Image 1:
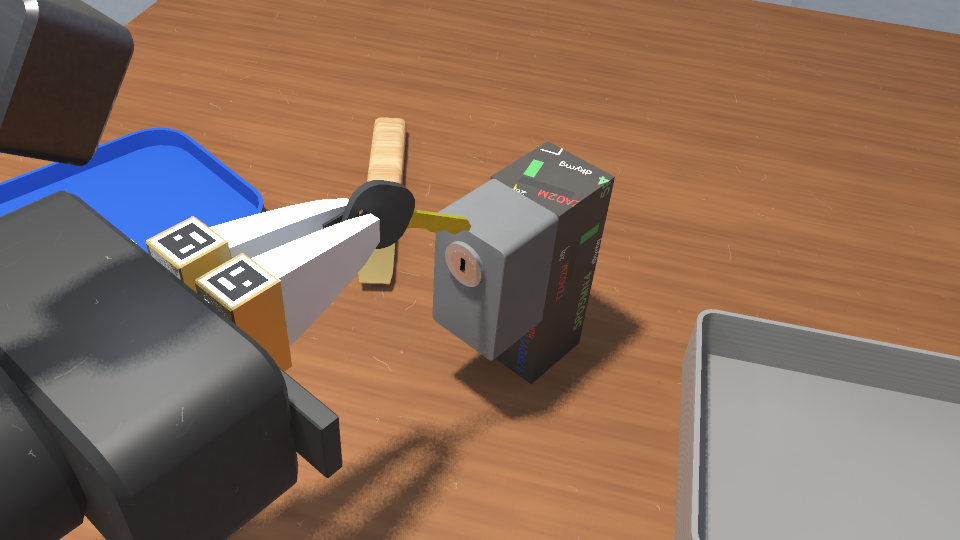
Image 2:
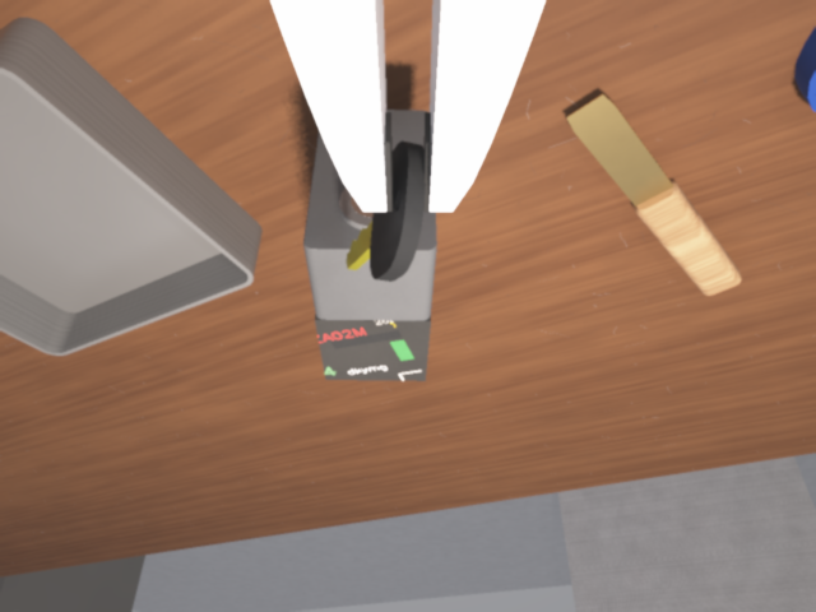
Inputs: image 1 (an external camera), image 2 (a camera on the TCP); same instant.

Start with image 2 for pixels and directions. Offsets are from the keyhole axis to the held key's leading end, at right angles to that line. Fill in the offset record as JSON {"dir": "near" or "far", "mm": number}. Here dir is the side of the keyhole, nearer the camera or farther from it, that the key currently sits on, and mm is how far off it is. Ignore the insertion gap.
{"dir": "near", "mm": 24.7}

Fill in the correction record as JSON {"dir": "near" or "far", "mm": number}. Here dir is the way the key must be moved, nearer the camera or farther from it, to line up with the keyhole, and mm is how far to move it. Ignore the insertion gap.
{"dir": "far", "mm": 24.7}

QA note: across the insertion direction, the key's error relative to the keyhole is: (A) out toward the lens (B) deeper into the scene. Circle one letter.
A

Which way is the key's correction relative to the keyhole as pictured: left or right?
Right

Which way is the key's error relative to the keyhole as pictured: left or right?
Left

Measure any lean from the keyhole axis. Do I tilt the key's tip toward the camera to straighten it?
Yes.

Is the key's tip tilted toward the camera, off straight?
No.

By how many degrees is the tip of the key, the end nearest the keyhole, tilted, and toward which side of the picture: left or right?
14° to the left

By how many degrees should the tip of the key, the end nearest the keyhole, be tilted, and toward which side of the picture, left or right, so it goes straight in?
14° to the right

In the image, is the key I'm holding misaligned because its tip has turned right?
No
